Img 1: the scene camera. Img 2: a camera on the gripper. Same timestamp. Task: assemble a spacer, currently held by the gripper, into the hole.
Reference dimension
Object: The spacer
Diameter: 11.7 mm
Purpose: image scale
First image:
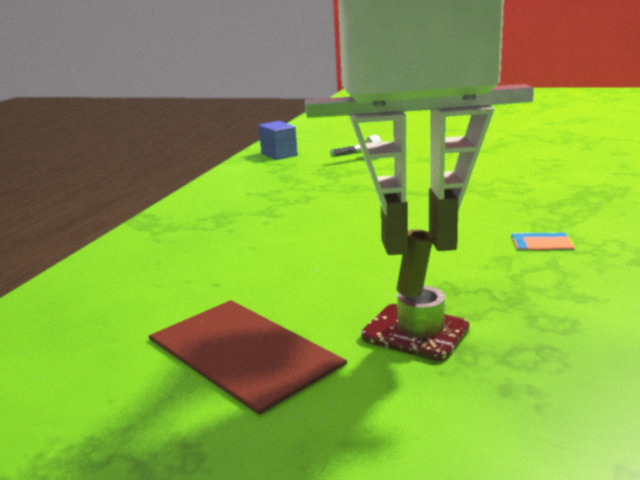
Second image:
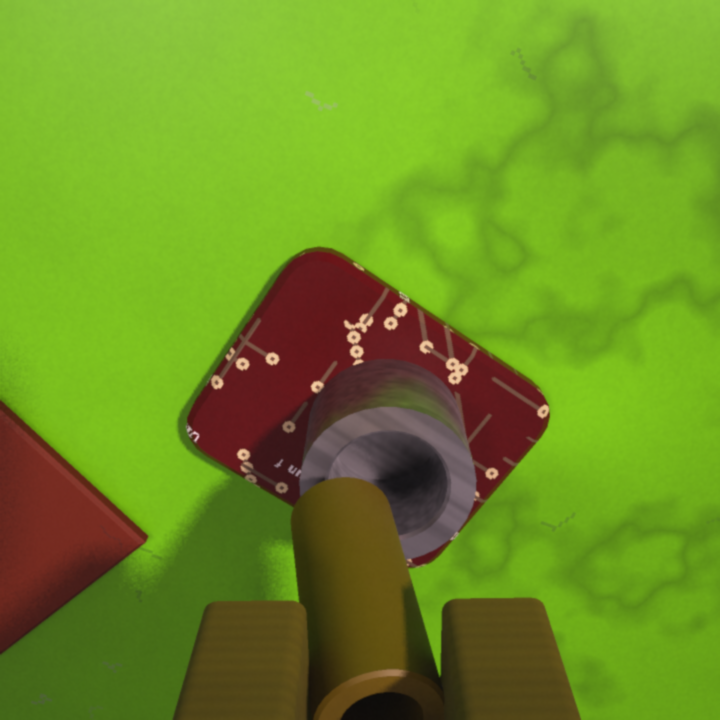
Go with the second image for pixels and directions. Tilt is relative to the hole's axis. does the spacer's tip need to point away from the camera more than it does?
yes
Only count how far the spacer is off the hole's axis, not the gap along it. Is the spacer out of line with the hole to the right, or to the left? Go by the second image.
left
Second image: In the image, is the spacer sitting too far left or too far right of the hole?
Left
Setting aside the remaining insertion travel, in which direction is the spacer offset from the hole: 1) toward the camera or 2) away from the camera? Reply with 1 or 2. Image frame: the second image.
2
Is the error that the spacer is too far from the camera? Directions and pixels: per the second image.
Yes
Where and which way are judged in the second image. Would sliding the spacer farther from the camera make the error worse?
Yes
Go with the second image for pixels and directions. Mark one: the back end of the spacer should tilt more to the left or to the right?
left
